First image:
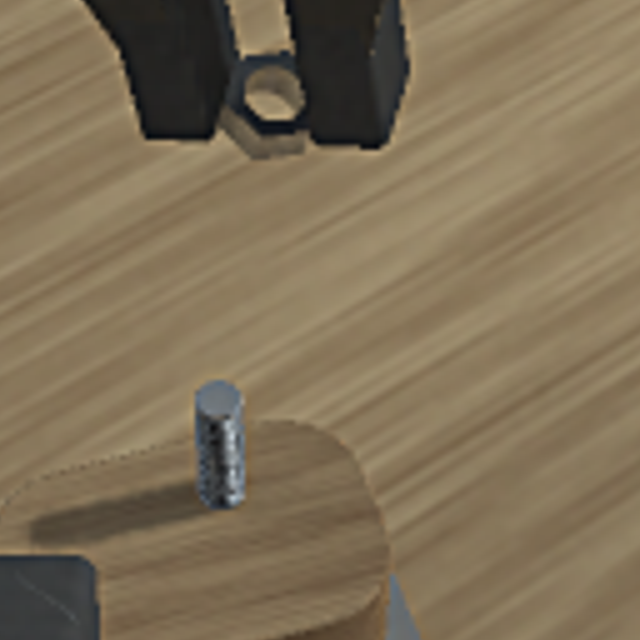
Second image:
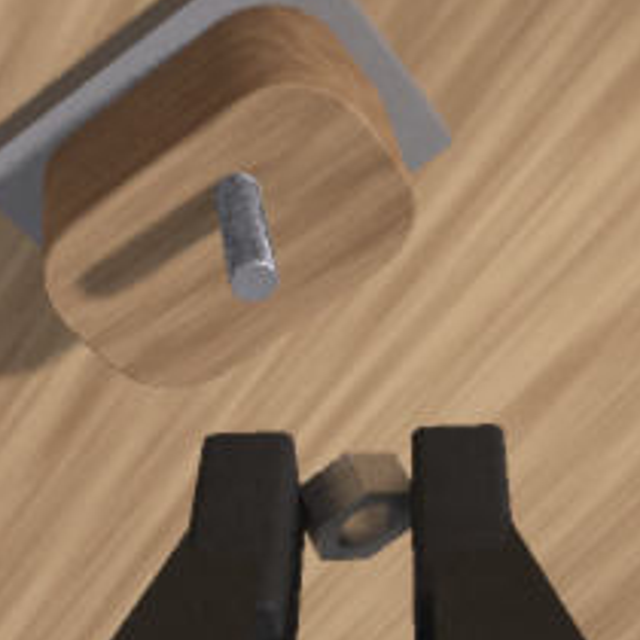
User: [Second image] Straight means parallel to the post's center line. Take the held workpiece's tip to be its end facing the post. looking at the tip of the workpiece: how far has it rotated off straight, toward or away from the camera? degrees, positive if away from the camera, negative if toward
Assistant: -12°

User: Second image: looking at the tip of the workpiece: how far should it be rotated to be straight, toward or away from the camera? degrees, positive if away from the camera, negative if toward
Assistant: +12°

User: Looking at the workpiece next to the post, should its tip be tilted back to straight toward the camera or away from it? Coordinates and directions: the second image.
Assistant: Its tip should be tilted back away from the camera.

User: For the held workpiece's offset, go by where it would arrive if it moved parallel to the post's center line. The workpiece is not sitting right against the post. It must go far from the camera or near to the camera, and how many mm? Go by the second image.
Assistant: Far from the camera, by 5.9 mm.

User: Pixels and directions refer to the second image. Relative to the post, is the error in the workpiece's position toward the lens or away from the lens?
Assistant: Toward the lens

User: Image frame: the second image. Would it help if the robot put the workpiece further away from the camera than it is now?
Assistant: Yes

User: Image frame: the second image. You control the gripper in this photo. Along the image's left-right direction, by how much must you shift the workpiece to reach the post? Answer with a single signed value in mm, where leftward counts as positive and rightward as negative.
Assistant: +5.0 mm

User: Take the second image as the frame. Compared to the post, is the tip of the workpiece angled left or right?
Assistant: Left.

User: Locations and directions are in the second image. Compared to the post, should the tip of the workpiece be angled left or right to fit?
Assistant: Right.
